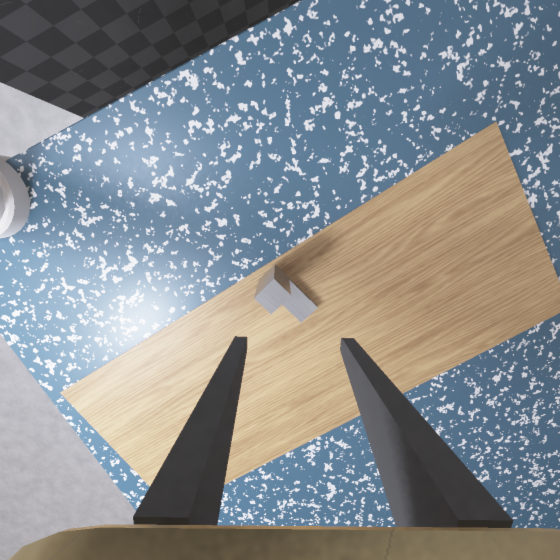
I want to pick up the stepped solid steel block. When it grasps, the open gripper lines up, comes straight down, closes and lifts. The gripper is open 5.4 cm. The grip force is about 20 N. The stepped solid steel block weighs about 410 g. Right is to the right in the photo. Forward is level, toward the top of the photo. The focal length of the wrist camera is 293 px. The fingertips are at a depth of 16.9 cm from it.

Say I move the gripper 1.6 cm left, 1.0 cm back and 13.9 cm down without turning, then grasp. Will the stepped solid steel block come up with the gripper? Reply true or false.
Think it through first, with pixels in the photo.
Open fingertips: [246, 289] and [298, 289]
Their height above the table: 3.4 cm
Way in: clear.
The fingers overlap it by 3.3 cm from their tips.
Width at the pads: 3.4 cm
Once gripped, the pads press on it head-on.
Weight: about 410 g
Center of mass: [278, 290], 0.7 cm horizontally from the middle of where it's gripped
The pads can hold that.
Answer: true

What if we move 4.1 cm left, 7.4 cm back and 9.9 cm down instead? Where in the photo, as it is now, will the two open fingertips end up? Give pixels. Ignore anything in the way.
[218, 364] and [273, 365]

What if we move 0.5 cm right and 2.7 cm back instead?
[257, 382] and [347, 383]

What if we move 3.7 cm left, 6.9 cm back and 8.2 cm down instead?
[218, 369] and [277, 370]

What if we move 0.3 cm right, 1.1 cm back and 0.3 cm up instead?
[253, 362] and [346, 363]
